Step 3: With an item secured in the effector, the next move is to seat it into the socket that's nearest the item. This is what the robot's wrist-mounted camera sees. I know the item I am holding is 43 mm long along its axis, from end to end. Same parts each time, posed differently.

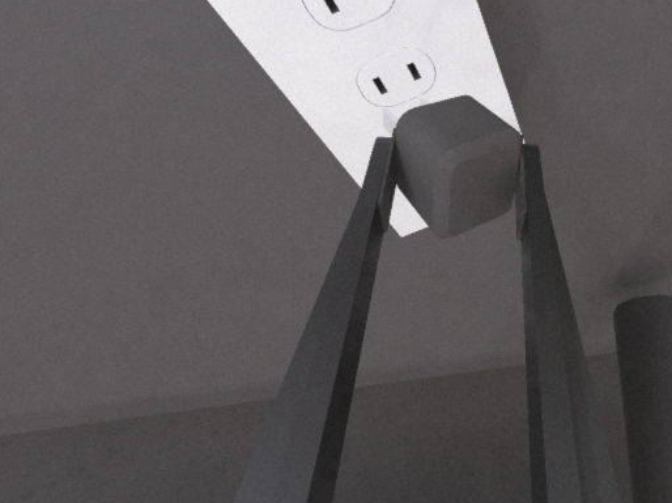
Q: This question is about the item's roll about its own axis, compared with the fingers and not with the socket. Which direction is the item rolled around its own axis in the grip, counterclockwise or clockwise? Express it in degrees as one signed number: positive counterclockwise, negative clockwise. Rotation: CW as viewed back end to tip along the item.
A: -1.8
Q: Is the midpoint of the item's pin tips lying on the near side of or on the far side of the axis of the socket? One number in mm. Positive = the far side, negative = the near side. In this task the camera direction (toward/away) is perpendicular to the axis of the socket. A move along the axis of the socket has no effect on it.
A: 0
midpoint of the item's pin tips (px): (403, 111)
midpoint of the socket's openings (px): (397, 78)
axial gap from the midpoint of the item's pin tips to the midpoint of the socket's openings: 18 mm

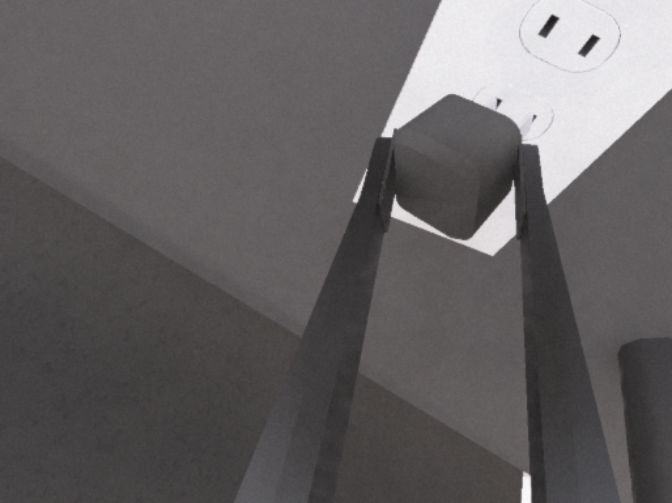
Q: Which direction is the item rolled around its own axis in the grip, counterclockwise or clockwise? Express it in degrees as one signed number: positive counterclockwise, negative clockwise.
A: -3.5
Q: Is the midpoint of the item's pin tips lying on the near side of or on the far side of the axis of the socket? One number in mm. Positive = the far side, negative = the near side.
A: -5
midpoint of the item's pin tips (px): (512, 113)
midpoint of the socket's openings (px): (511, 113)
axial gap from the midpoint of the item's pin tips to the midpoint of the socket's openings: 5 mm
